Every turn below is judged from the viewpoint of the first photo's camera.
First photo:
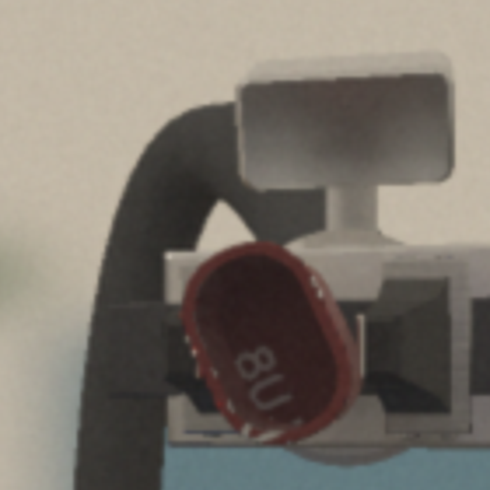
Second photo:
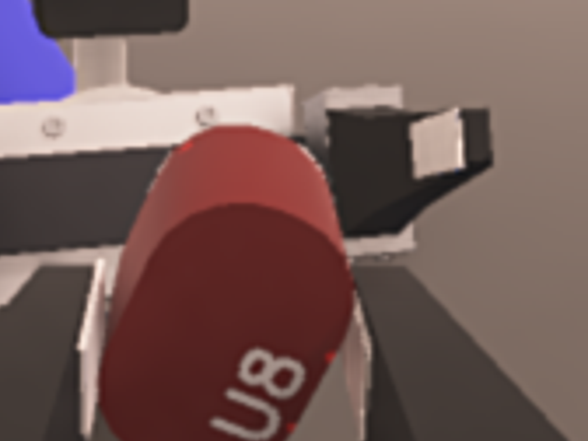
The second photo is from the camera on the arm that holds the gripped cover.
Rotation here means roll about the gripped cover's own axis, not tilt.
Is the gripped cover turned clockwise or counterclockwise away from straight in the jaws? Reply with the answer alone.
counterclockwise

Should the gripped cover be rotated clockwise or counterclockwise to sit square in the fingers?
clockwise

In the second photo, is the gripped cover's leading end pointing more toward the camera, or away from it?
away
